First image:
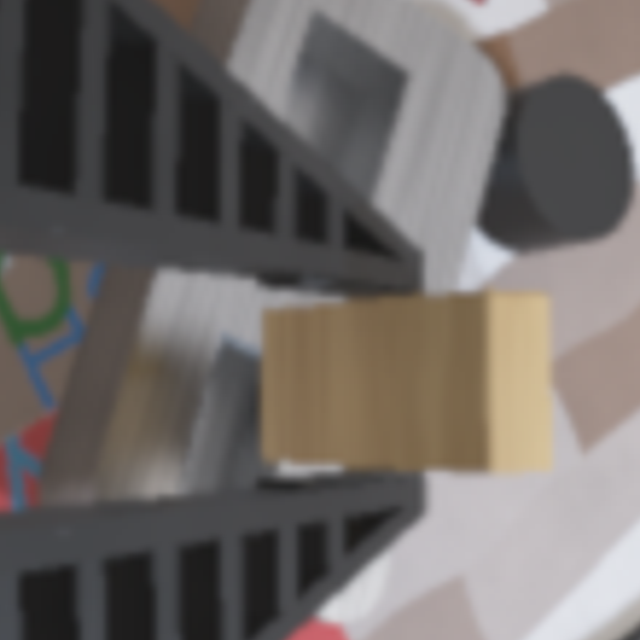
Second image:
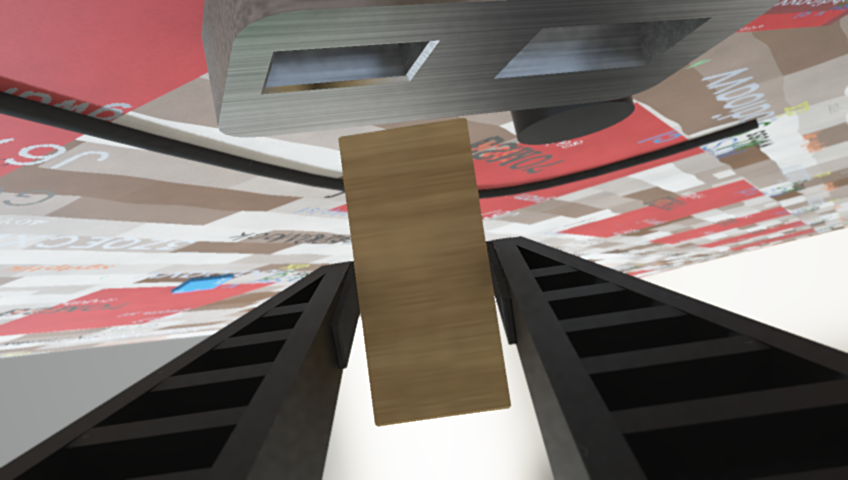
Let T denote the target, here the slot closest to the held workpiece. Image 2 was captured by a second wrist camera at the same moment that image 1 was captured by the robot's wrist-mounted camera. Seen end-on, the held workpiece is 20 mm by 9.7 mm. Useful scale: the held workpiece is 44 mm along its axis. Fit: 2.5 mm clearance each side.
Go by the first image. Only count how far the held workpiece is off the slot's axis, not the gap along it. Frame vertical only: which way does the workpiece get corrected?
Toward the bottom
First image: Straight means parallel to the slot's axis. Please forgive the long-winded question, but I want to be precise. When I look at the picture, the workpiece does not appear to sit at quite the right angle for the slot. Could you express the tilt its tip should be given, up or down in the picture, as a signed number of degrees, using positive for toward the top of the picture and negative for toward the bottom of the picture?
-4°
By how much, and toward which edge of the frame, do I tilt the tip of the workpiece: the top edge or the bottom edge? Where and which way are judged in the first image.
4° toward the bottom edge
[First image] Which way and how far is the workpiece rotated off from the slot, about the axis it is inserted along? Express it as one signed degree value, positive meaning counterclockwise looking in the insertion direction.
+22°
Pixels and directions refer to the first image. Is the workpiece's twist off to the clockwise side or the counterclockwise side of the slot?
counterclockwise
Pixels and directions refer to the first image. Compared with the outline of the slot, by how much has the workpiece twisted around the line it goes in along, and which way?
Anticlockwise, 22°.
